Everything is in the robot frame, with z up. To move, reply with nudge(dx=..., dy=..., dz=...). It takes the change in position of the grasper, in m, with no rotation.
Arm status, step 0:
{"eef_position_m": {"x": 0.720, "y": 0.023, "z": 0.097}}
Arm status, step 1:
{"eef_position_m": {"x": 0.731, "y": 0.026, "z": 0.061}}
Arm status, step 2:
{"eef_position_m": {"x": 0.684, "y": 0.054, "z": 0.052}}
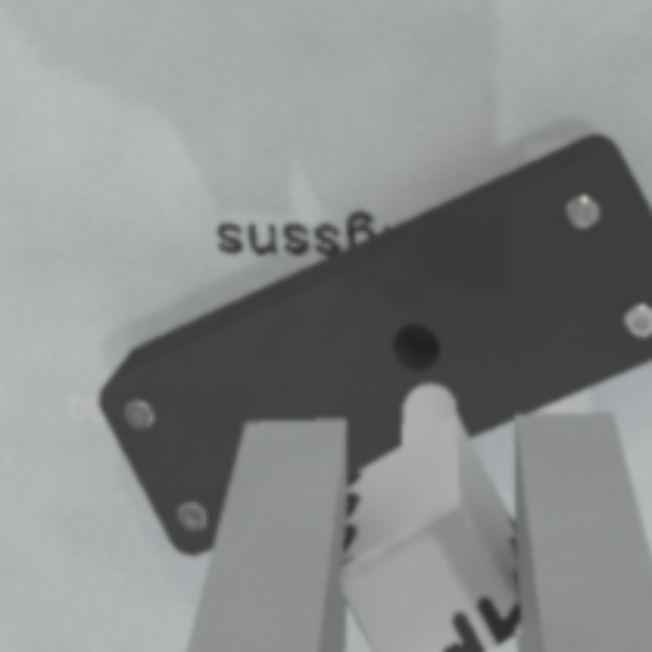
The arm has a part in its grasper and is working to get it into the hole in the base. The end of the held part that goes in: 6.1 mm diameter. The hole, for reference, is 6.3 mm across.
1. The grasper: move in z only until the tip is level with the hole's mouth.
nudge(dx=0.000, dy=0.000, dz=-0.019)
